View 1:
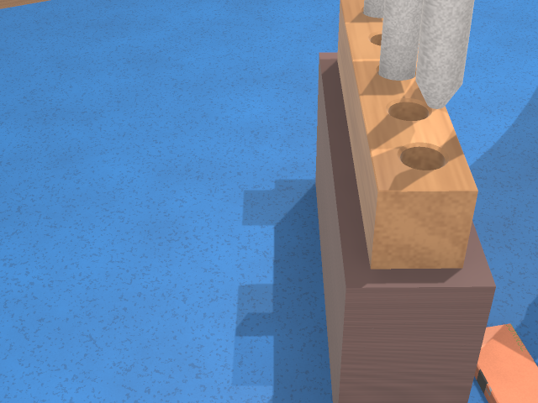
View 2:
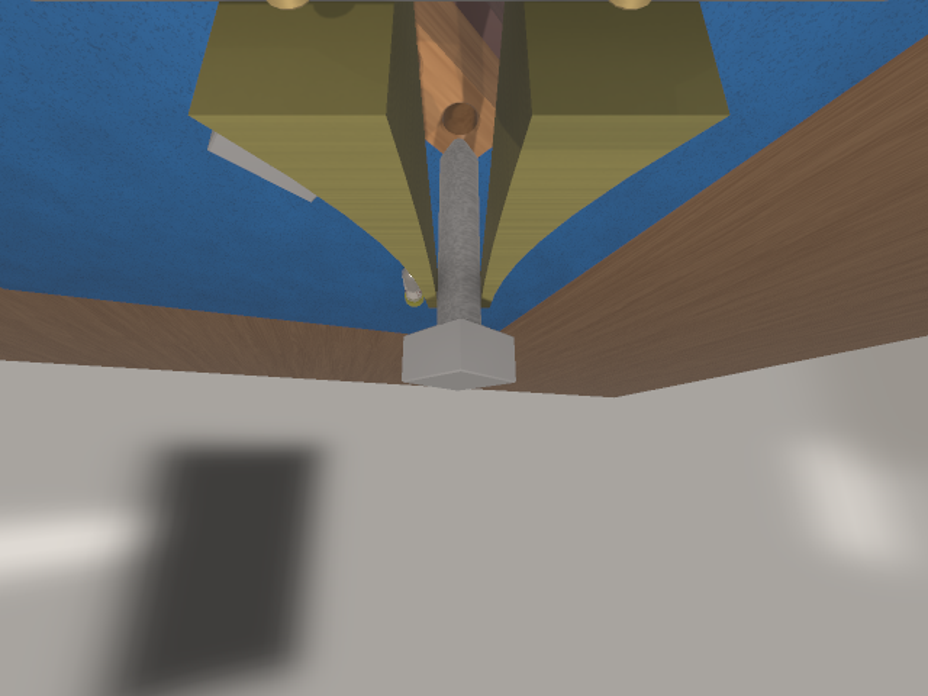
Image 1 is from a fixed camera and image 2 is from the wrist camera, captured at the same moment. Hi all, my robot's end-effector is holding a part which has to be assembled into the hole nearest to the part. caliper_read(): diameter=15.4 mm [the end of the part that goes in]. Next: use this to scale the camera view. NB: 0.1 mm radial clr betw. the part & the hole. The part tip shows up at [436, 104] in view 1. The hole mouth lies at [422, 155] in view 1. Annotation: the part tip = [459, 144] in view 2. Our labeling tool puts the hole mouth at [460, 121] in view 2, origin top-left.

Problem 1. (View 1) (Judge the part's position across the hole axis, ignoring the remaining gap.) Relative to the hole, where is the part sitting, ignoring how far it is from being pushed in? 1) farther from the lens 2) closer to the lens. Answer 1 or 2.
1

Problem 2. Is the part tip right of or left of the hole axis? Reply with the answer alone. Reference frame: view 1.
Right

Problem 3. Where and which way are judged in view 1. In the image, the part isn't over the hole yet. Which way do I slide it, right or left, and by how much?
Left, 2.0 mm

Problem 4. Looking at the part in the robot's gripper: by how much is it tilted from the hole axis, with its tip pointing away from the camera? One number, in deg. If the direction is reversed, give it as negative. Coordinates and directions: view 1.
1
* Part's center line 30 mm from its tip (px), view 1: [446, 21]
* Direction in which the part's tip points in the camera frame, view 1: [0.04, 0.79, 0.61]
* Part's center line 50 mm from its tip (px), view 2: [459, 252]
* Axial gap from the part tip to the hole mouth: 18.3 mm
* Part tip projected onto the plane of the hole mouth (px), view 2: [458, 110]
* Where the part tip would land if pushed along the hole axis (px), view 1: [429, 149]
